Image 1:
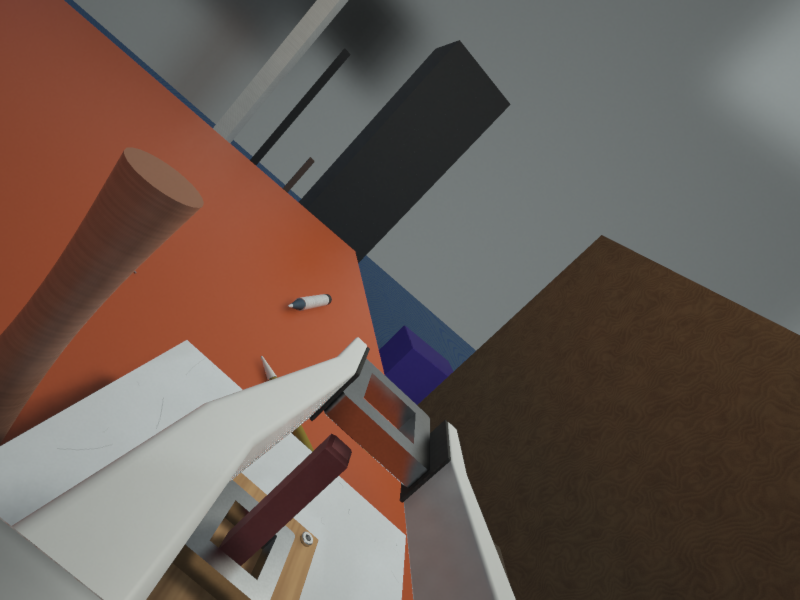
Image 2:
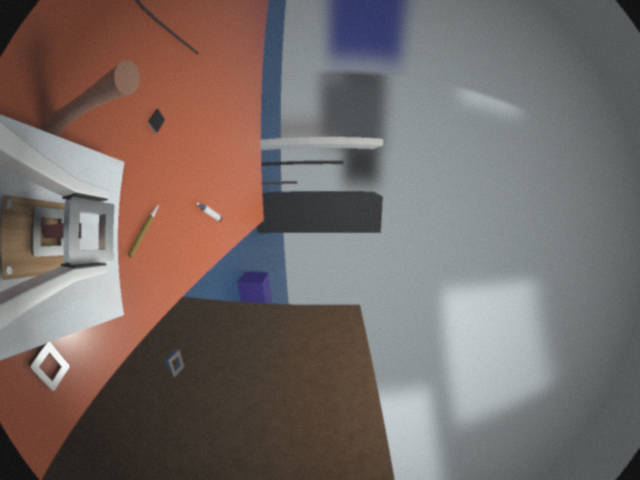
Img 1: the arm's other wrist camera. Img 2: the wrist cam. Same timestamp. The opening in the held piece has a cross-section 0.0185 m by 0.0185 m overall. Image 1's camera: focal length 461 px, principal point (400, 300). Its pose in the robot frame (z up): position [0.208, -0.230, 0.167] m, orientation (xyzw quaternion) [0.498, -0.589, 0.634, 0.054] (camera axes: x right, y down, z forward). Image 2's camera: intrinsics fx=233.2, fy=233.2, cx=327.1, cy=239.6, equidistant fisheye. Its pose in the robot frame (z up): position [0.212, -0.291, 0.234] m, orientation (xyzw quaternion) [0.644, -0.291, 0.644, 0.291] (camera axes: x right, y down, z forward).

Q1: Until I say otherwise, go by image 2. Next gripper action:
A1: It's lined up and straight, so slide it straight on.
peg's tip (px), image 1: (341, 447)
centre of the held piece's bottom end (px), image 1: (373, 423)
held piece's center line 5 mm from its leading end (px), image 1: (385, 412)
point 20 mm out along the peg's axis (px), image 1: (388, 403)
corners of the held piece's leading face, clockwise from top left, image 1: (343, 368), (413, 432), (409, 490), (321, 412)
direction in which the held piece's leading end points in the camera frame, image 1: [-0.69, 0.70, 0.19]
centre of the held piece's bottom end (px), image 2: (85, 231)
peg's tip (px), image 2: (76, 230)
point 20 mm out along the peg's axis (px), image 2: (92, 229)
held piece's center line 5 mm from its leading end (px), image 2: (90, 231)
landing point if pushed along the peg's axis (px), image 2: (76, 232)
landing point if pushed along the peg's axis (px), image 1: (344, 450)
